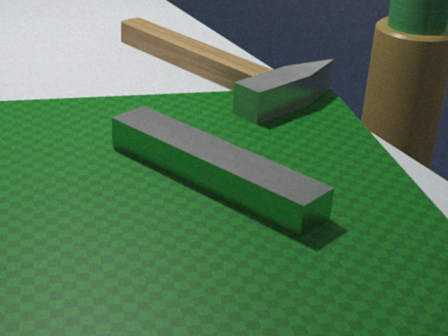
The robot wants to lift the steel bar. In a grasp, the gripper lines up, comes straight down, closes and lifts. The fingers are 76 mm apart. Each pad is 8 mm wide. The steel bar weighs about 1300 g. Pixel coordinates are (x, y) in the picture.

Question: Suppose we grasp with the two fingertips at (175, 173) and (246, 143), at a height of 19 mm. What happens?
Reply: It's held firmly, and lifts cleanly.
